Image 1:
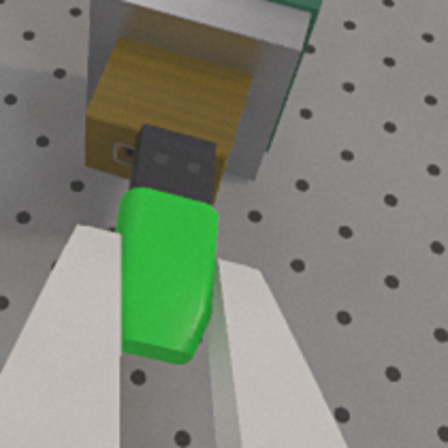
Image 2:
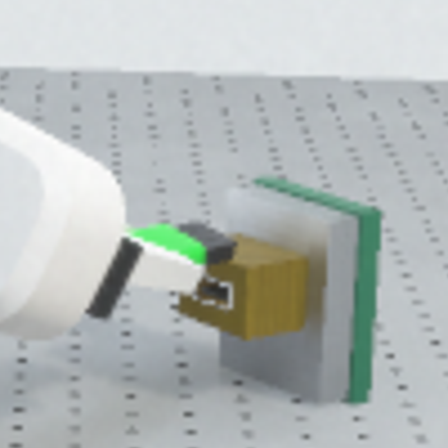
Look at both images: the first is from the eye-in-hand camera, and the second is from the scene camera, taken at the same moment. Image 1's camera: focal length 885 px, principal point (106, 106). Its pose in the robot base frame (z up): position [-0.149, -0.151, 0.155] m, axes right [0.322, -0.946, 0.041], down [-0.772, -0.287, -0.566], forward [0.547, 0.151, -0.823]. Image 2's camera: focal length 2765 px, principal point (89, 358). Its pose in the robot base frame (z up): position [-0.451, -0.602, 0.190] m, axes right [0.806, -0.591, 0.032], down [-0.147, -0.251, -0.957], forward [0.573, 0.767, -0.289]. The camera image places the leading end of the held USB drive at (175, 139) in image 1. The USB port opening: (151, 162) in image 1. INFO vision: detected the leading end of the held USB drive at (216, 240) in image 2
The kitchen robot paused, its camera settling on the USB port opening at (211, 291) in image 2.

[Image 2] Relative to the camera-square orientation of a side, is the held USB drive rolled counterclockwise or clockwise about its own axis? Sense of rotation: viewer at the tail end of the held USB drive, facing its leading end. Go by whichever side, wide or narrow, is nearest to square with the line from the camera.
clockwise
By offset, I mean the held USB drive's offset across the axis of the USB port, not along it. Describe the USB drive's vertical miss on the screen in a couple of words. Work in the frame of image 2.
Too far up
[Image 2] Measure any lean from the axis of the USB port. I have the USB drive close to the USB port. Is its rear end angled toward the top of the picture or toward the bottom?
Bottom
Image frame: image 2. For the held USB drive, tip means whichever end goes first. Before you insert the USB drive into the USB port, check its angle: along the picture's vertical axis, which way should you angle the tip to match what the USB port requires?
Down
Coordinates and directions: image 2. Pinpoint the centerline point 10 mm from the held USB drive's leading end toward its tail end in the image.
(186, 247)
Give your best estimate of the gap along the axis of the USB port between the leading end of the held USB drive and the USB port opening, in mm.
2 mm
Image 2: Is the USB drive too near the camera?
Yes
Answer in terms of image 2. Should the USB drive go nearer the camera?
No
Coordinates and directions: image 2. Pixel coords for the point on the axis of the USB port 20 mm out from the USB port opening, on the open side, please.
(140, 303)
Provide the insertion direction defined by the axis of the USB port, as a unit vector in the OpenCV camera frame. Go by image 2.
[0.81, -0.15, 0.57]
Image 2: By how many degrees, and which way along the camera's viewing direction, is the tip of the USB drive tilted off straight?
10.8° away from the camera
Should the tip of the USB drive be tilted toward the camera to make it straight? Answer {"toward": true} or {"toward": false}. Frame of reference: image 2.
{"toward": true}
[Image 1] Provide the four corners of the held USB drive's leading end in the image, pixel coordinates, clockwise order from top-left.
(143, 122), (217, 141), (206, 155), (135, 136)
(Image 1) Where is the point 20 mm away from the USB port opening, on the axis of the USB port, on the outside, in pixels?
(114, 264)
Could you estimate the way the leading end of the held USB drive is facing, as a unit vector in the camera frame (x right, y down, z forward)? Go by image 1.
[0.13, -0.81, 0.57]
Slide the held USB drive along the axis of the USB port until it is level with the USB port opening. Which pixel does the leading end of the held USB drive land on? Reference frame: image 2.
(224, 238)
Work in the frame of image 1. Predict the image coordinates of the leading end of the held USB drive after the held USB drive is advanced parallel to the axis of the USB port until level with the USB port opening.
(180, 127)
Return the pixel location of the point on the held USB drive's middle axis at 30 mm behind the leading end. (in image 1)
(156, 320)
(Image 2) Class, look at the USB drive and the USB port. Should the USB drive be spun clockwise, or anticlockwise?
anticlockwise
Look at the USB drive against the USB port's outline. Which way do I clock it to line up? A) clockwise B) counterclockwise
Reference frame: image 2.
B
